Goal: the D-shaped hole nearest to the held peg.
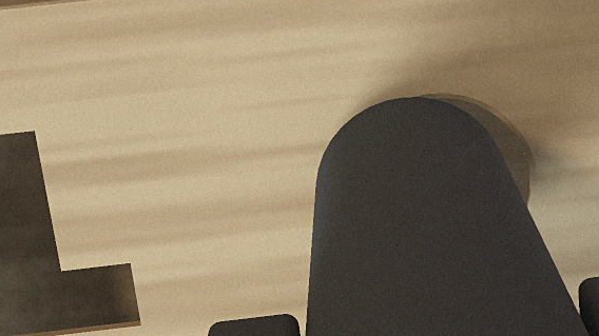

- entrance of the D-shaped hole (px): (438, 190)
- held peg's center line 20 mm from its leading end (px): (420, 234)
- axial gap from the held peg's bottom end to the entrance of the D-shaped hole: 1.7 mm
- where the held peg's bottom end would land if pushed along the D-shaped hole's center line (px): (410, 183)

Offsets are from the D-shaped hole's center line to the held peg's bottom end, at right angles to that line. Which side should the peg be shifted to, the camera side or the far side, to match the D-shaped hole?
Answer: The far side, 2.3 mm.

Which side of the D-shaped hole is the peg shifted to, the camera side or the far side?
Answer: The camera side, 2.3 mm.

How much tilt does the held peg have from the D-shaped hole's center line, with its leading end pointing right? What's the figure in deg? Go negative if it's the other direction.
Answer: 0

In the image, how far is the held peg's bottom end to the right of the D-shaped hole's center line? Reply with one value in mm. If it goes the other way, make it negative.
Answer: -4.2

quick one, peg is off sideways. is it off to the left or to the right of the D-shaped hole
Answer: to the left
